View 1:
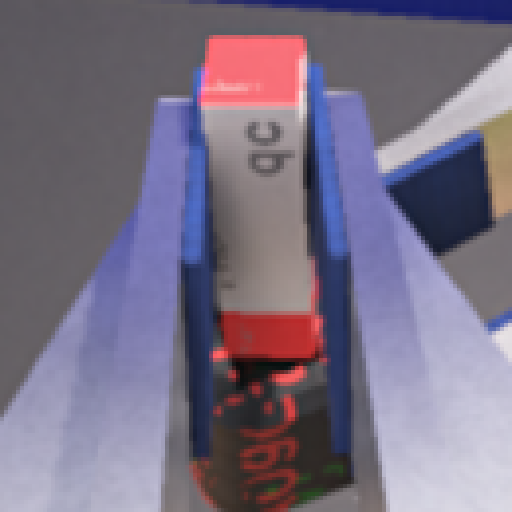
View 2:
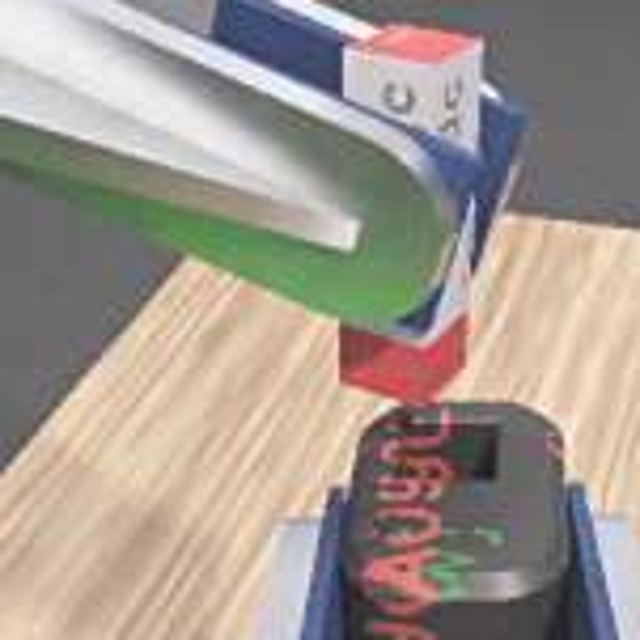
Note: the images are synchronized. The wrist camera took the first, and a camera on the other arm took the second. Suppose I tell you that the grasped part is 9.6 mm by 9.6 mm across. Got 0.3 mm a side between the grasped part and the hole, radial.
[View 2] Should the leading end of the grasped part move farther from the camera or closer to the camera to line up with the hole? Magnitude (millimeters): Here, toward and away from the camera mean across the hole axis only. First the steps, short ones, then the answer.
View 2: tip at (403,374), hole at (447,447)
View 1: tip at (272,319), hole at (266,333)
Let g be the gap along the axis, d the offset away from view 2's camera, and s the offset to the right in view 2
s ≈ -4.3 mm
In view 2 it looks 7.5 mm out along the axis: 0.82 g + 0.57 d + 0.01 s = 7.5
In view 1 it looks 0.7 mm across the axis (right is positive): -0.92 d - 0.4 s = 0.7
Solving: g = 8.4 mm, d = 1.1 mm
So: 1.1 mm closer

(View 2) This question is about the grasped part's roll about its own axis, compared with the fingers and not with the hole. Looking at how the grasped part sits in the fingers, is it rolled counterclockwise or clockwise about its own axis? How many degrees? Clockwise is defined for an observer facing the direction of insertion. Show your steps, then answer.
Across its tip, its midline runs from (362,361) to (444,387)
Square in the fingers, that would run from (360,363) to (446,384)
So it's rolled about 6° clockwise
So: 6° clockwise

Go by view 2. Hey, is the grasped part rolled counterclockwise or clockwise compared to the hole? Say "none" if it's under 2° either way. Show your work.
Across its tip, its midline runs from (362,361) to (444,387)
Matched to the hole, that would run from (356,371) to (449,377)
So it's rolled about 24° clockwise
So: clockwise

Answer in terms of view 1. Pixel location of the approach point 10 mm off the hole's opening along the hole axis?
(264,276)

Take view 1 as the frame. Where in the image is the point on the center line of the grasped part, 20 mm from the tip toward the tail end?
(262,186)

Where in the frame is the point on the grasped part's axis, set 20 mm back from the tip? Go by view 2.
(409,196)

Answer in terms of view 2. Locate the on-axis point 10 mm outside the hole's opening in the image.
(444,364)

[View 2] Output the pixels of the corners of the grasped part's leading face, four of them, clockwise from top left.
(338,382), (385,342), (465,365), (422,409)

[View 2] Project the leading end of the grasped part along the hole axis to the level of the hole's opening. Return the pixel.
(406,443)

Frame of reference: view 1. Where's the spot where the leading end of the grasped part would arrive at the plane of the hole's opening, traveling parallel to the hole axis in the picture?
(274,367)
